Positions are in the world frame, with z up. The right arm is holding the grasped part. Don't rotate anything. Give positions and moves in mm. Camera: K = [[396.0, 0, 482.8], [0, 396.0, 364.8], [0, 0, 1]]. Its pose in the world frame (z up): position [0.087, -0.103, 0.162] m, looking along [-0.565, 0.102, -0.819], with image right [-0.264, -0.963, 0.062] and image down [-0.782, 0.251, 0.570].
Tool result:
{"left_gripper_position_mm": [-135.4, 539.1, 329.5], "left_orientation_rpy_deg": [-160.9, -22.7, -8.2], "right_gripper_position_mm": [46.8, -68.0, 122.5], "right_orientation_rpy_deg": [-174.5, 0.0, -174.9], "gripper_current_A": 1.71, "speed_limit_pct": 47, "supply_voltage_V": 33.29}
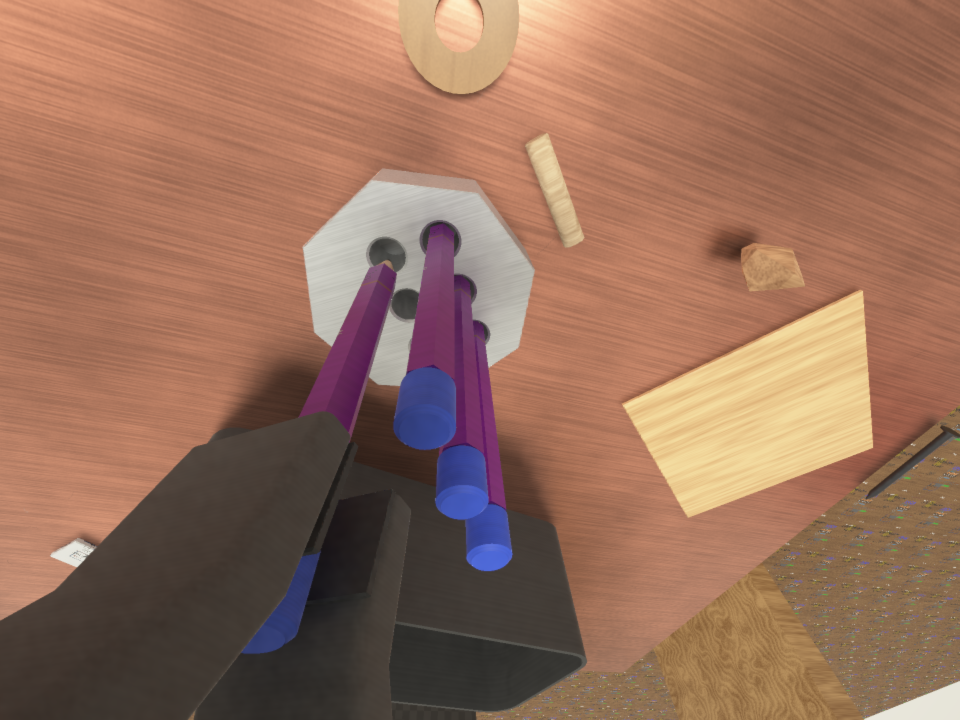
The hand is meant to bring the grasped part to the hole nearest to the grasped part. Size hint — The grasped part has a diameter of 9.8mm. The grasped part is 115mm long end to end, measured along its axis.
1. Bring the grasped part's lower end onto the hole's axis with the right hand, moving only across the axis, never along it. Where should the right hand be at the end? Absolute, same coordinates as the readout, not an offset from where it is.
[46.7, -66.7, 122.5]
